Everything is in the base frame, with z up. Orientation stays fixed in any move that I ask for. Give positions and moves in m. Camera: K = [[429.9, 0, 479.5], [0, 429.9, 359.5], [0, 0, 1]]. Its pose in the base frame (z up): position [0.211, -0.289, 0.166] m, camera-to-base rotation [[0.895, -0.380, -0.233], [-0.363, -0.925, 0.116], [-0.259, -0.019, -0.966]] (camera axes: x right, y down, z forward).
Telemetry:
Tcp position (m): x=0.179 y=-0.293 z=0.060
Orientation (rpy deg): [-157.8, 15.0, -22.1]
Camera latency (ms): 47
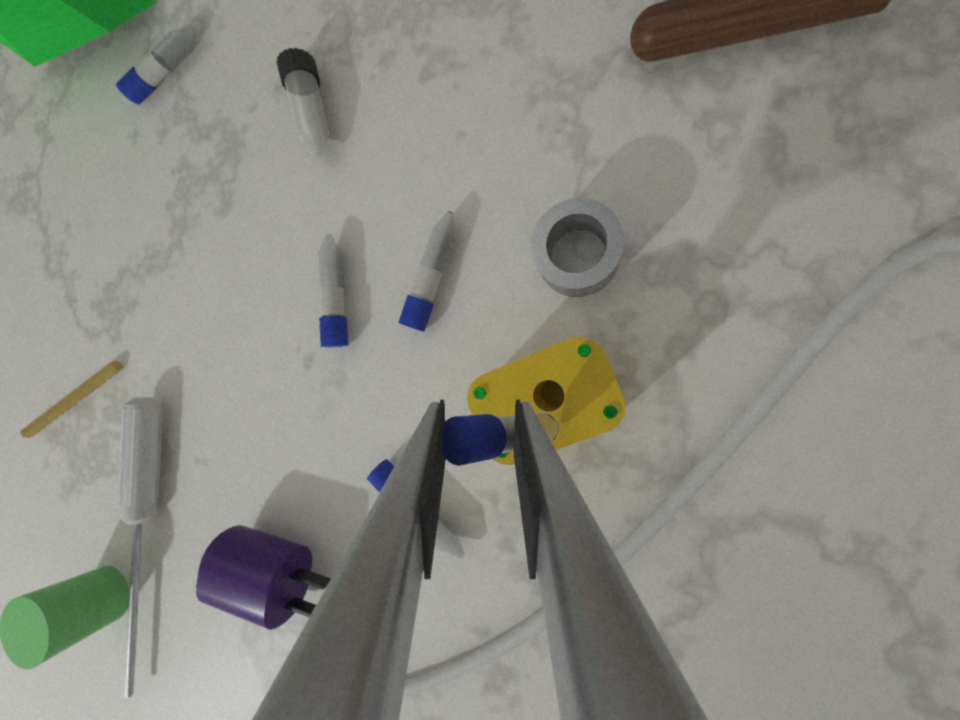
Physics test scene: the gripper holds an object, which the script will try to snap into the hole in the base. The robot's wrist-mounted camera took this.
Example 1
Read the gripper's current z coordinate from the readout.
0.060 m
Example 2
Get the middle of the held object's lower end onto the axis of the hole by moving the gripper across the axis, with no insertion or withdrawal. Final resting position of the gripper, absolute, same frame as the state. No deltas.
x=0.180 y=-0.283 z=0.060
